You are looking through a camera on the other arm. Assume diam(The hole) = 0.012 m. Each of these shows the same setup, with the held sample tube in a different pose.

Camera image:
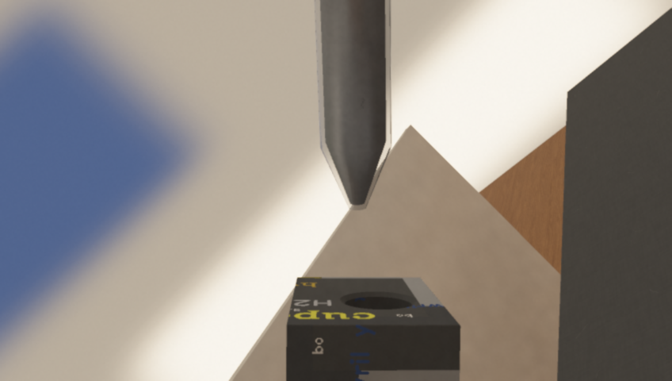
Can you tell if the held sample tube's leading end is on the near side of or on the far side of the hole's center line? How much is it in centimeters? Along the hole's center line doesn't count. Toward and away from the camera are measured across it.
Near side, 0.94 cm

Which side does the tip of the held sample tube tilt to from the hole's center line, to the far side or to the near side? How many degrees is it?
Far side, 13°

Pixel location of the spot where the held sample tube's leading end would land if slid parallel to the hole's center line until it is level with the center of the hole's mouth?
(356, 313)

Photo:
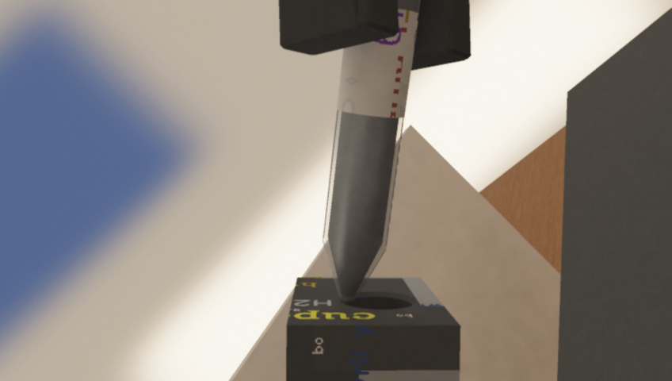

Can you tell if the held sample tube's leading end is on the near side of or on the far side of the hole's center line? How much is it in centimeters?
Near side, 0.11 cm

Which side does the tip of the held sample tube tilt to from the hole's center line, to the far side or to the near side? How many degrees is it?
Far side, 9°

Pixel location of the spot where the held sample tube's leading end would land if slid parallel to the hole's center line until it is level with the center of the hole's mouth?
(347, 300)

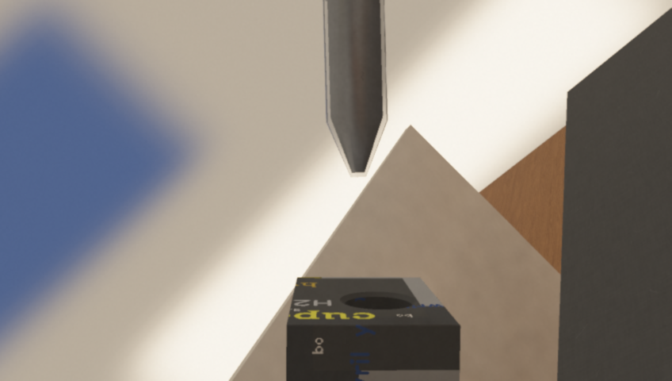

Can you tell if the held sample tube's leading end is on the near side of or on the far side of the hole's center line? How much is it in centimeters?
Far side, 0.33 cm

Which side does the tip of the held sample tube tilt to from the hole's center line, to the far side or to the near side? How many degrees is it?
Near side, 1°

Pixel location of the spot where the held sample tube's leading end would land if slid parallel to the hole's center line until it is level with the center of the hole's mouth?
(357, 295)

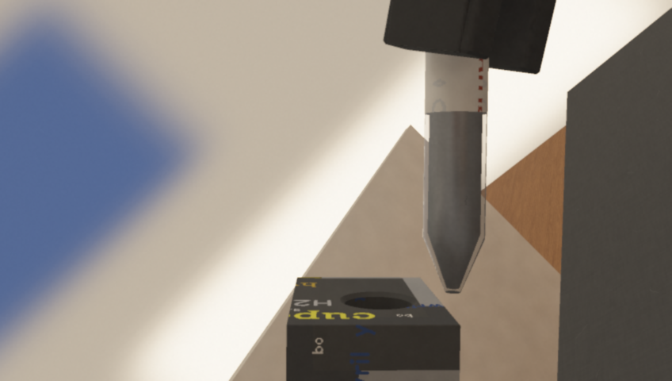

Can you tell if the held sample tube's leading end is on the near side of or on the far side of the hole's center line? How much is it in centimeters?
Far side, 0.58 cm

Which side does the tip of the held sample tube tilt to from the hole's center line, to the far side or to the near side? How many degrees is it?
0°

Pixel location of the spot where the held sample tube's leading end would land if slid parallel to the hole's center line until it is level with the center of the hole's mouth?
(452, 295)

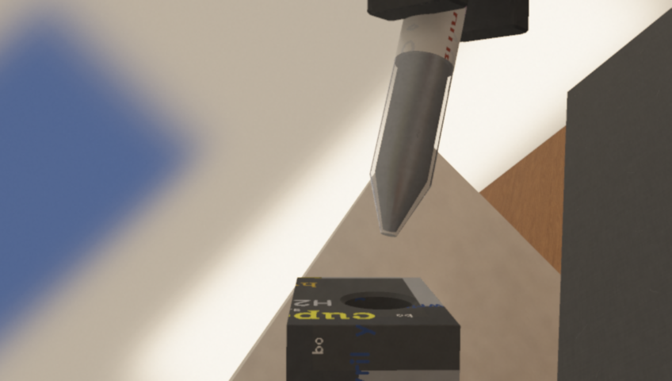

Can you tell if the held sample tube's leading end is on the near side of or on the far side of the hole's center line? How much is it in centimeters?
Near side, 0.12 cm

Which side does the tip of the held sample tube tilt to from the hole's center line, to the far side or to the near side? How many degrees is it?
Near side, 18°

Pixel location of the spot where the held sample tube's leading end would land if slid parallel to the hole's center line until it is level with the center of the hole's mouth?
(387, 301)

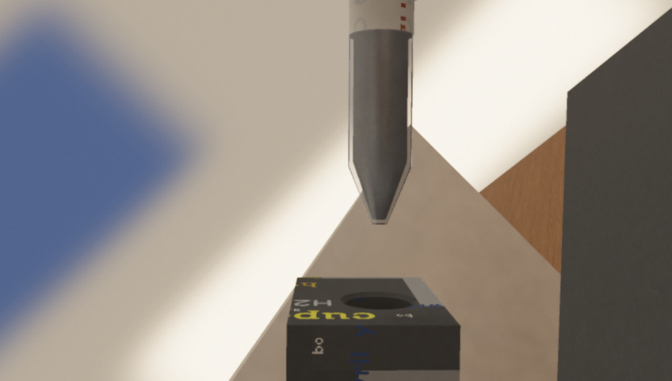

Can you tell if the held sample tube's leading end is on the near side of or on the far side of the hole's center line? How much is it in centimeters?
0.00 cm

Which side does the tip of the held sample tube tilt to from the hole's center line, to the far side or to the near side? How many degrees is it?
0°

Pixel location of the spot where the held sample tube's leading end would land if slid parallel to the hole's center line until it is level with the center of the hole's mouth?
(378, 300)

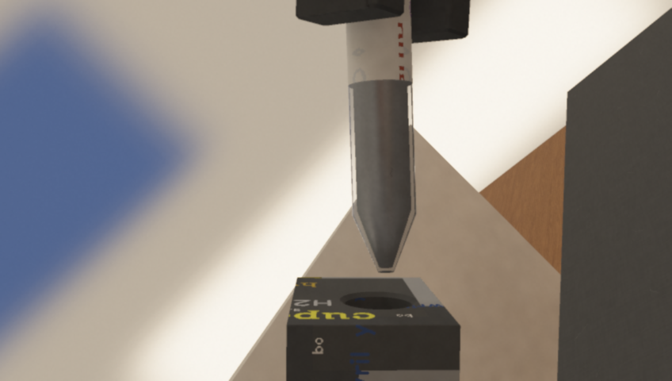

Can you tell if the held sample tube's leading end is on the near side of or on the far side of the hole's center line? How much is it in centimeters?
Near side, 0.09 cm

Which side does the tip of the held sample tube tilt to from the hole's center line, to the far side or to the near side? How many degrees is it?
Near side, 2°

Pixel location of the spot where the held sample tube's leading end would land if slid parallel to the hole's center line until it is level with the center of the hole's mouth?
(385, 301)

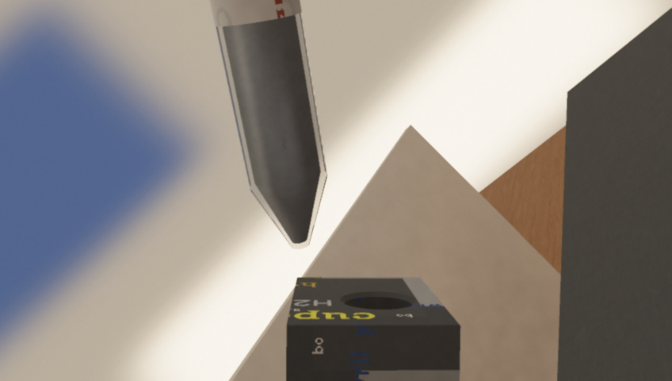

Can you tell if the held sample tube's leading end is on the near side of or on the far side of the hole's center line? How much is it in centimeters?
Near side, 1.68 cm

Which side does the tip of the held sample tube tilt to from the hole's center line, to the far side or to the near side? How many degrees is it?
Far side, 18°

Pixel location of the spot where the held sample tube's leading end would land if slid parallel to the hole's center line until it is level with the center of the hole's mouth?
(300, 325)
